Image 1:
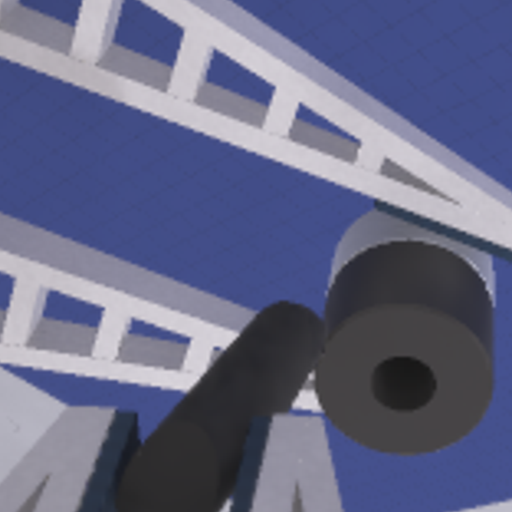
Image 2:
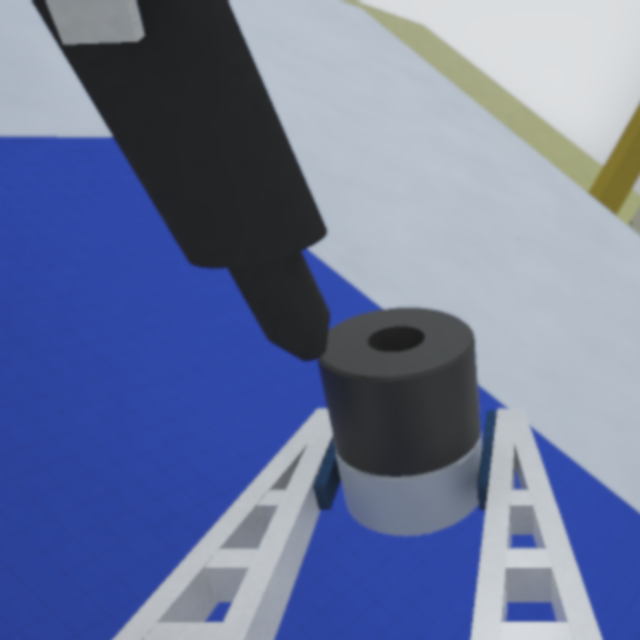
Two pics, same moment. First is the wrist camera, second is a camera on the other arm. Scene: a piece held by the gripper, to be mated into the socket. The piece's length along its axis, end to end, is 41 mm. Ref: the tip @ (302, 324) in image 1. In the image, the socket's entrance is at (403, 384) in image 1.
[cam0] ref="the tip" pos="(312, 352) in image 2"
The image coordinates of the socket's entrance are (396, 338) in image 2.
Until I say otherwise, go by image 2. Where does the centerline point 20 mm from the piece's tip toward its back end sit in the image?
(220, 172)
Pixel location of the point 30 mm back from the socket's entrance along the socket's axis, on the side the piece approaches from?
(361, 69)
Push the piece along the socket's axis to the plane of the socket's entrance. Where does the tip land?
(320, 392)
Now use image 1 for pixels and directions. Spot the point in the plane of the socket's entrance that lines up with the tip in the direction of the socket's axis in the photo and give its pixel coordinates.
(307, 299)
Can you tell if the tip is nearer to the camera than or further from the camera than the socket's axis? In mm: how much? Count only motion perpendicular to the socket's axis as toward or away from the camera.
8.4 mm nearer
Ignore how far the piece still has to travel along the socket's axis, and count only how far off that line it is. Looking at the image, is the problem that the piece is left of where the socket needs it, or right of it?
It's left of it.
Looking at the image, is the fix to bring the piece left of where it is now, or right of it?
The fix is to bring it right.
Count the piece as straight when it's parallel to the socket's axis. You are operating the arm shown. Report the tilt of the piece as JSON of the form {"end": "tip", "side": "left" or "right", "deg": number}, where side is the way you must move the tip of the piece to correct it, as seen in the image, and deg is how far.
{"end": "tip", "side": "left", "deg": 9}
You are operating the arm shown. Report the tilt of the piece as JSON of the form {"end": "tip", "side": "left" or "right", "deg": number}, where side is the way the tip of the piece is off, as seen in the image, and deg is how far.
{"end": "tip", "side": "right", "deg": 9}
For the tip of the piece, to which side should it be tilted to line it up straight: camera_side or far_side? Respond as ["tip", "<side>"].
["tip", "camera_side"]
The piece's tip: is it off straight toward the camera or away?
Away, by 12°.
